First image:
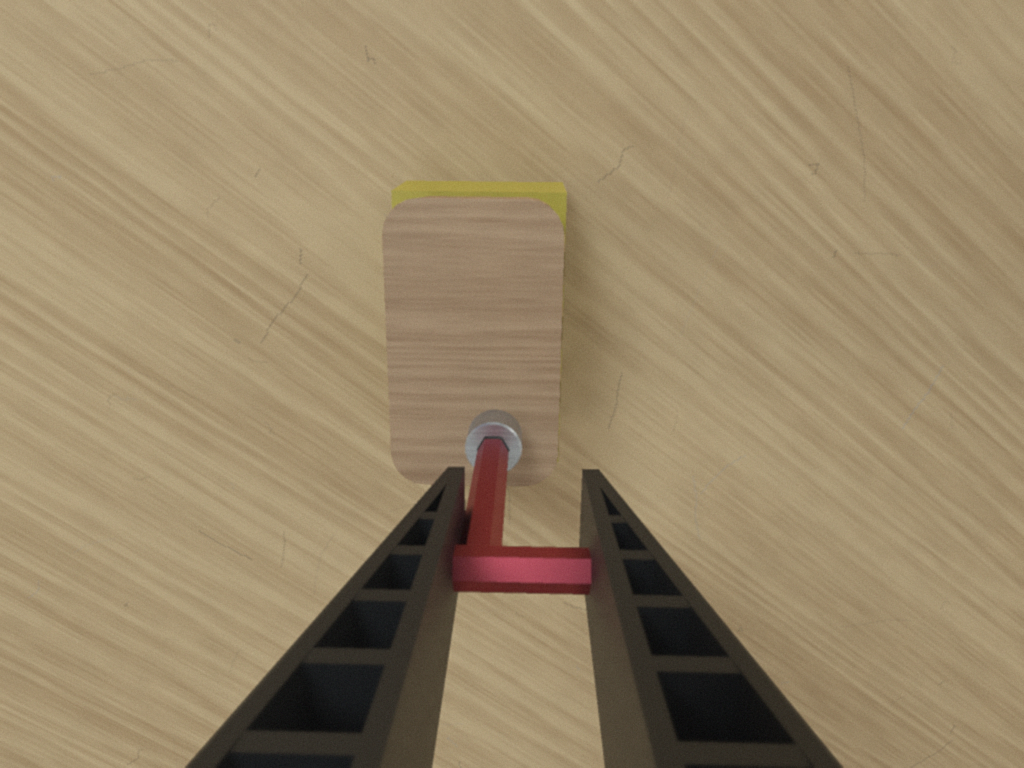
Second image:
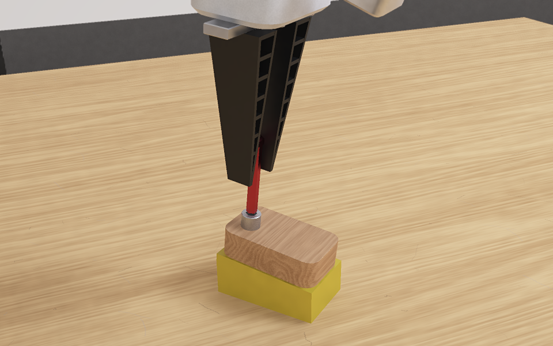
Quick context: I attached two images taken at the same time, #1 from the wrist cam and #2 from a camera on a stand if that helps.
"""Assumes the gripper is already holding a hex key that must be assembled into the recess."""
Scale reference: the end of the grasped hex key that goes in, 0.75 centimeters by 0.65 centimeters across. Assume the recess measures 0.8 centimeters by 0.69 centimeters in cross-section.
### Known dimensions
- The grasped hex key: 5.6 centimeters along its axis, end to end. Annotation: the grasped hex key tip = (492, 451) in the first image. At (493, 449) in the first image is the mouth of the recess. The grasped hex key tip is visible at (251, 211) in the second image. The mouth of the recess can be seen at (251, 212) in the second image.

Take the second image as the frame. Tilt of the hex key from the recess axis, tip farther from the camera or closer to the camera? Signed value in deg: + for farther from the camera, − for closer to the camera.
0
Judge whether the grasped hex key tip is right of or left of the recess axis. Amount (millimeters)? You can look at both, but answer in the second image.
0 mm
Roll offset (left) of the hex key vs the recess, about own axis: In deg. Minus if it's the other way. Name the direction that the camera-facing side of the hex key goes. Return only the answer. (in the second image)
0
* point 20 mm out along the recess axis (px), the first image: (488, 485)
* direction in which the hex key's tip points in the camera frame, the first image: [0.02, -0.28, 0.96]
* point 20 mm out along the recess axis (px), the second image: (253, 187)
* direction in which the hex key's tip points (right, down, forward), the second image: [-0.08, 0.88, 0.47]
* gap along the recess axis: 1 mm
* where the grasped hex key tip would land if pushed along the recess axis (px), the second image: (251, 212)
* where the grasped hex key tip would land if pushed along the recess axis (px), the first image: (493, 449)
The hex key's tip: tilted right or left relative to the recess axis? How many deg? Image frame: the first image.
0°
